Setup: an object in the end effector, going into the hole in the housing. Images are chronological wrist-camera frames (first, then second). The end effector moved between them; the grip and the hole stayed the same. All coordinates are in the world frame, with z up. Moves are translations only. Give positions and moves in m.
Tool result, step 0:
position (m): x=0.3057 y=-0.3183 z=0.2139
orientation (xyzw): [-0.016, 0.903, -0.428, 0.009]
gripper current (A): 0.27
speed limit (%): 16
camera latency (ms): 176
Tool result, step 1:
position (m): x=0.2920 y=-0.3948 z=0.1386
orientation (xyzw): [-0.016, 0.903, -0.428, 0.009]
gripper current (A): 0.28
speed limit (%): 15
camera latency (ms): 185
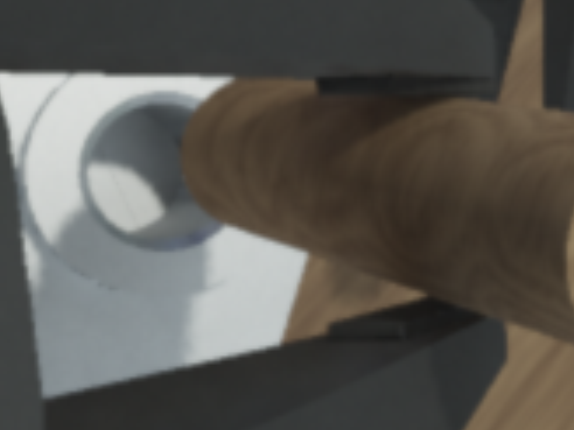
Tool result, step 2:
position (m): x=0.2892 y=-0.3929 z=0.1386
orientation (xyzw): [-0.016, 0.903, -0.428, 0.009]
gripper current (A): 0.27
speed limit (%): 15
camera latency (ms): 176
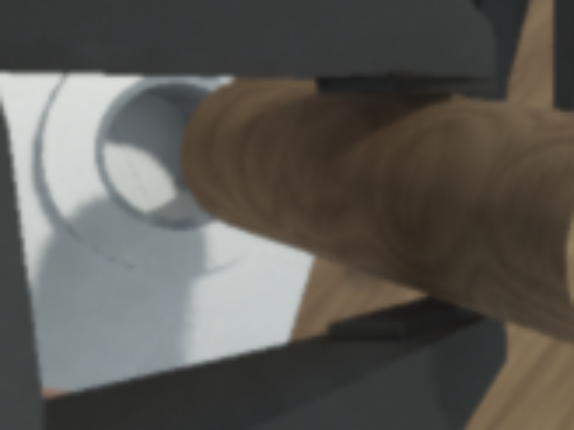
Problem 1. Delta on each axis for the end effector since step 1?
x=-0.0028 y=0.0019 z=0.0000
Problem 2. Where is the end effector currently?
x=0.2892 y=-0.3929 z=0.1386
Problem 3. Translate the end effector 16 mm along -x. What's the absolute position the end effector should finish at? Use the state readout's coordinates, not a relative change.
x=0.2732 y=-0.3929 z=0.1386
